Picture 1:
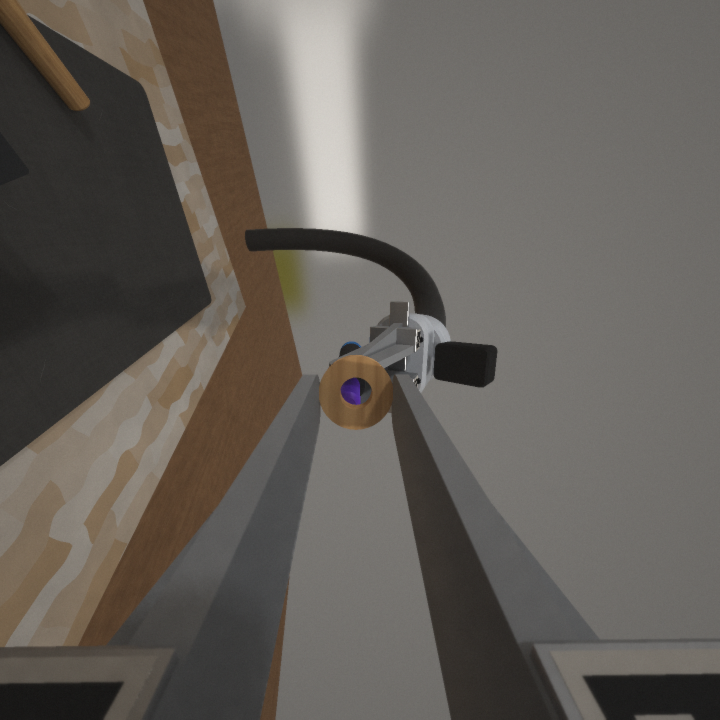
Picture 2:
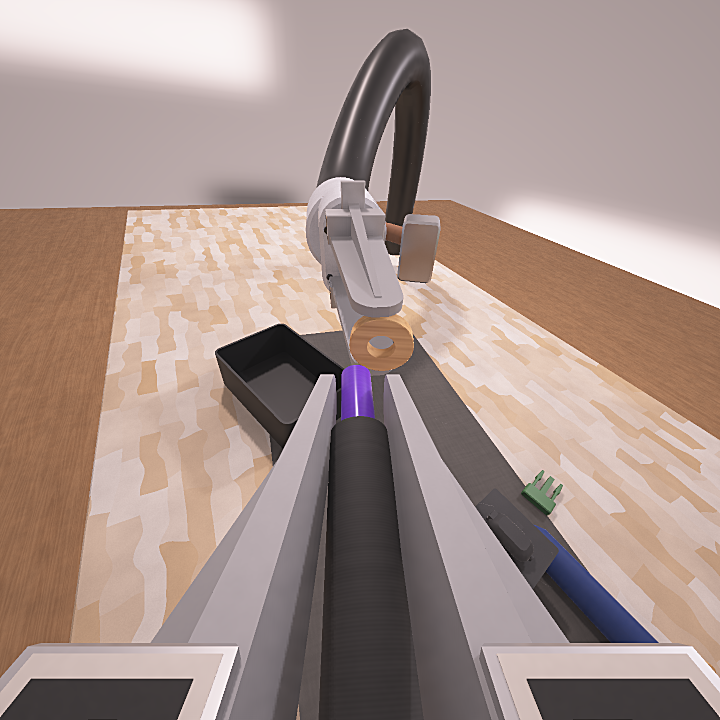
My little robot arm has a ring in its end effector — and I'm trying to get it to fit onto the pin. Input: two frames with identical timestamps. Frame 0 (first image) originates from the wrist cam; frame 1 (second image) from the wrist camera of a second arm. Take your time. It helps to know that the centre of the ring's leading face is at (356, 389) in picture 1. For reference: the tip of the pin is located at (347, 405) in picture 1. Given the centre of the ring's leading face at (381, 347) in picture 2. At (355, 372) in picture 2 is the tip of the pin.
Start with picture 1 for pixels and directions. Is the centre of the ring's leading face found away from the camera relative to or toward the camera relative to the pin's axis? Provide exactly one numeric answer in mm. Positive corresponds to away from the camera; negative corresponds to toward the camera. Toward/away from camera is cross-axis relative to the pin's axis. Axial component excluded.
-11.6
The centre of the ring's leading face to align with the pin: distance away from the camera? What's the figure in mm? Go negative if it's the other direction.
11.6
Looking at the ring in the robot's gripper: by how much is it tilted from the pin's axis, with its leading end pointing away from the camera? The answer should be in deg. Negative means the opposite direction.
7
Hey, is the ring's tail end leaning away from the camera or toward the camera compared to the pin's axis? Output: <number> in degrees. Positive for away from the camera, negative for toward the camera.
-7
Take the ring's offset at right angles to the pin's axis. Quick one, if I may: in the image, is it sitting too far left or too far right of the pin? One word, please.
right
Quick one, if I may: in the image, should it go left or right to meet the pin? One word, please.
left
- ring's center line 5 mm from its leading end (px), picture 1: (356, 392)
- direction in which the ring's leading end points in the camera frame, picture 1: [-0.01, -0.11, 0.99]
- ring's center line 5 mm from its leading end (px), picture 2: (381, 340)
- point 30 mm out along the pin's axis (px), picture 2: (353, 331)
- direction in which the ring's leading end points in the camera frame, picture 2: [-0.07, 0.64, -0.76]
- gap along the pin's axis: 11.7 mm
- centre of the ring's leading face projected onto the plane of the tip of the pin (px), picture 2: (384, 365)
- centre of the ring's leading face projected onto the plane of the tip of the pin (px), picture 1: (356, 381)
